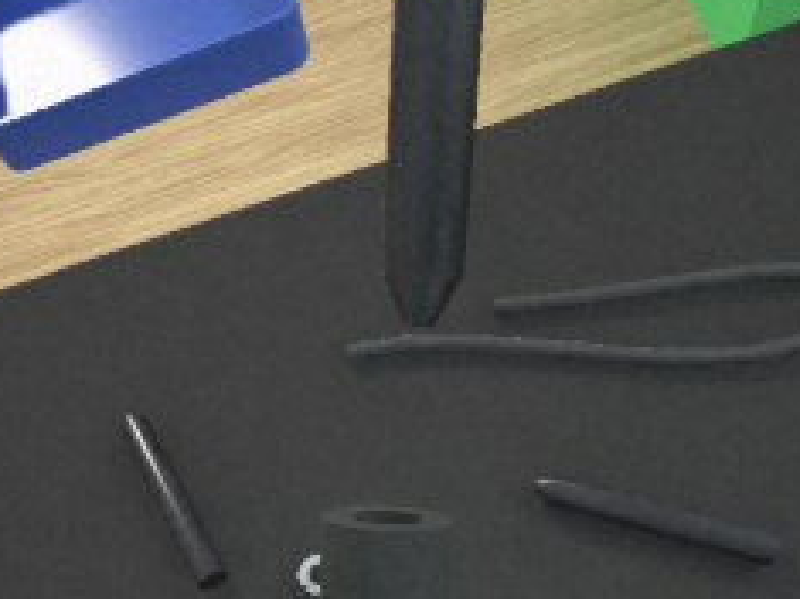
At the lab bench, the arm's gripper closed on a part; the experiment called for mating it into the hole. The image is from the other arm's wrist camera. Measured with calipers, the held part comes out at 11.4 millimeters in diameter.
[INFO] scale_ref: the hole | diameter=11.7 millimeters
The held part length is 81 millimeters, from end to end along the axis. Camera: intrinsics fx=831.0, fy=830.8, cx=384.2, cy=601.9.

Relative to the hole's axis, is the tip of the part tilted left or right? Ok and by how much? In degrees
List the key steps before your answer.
Tip at (418, 325)
30 mm back along its center line: (434, 80)
If it were straight, that would be at (431, 80)
The difference has a component of 2.7 px right
At about 7.79 px/mm, that's 2.7 / 7.79 = 0.3 mm
Its tail end leans asin(0.3 / 30) = 1° that way, so its tip points left
Answer: 1° left

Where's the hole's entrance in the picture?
(387, 517)

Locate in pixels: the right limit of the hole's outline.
(423, 519)

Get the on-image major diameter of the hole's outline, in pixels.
72

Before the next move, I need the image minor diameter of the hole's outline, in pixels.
14

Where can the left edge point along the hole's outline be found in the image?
(351, 515)

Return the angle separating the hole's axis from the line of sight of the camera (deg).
79

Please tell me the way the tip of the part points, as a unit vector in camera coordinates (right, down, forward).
[-0.06, 0.96, 0.28]

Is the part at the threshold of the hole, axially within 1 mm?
no

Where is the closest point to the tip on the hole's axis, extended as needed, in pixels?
(396, 327)

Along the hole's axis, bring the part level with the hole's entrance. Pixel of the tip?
(407, 530)

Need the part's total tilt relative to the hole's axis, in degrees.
1
